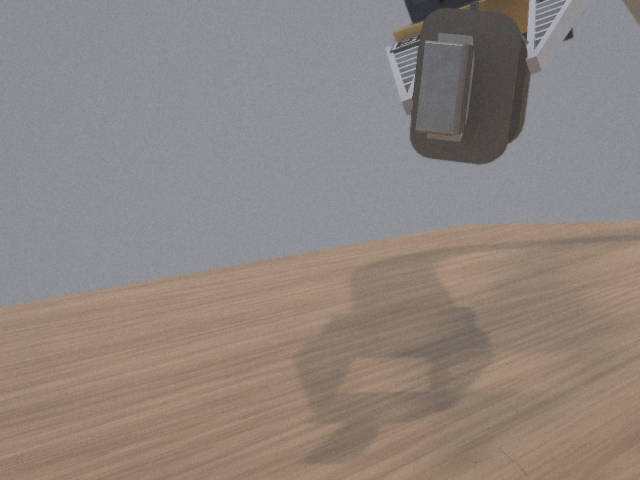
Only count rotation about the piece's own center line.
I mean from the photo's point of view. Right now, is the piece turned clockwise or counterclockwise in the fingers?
clockwise

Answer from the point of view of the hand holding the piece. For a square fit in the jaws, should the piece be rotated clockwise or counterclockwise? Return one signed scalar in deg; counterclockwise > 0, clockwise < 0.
-24

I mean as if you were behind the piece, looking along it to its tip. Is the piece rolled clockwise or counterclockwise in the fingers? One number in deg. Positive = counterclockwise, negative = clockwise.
24

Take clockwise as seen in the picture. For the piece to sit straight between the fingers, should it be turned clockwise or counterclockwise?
counterclockwise
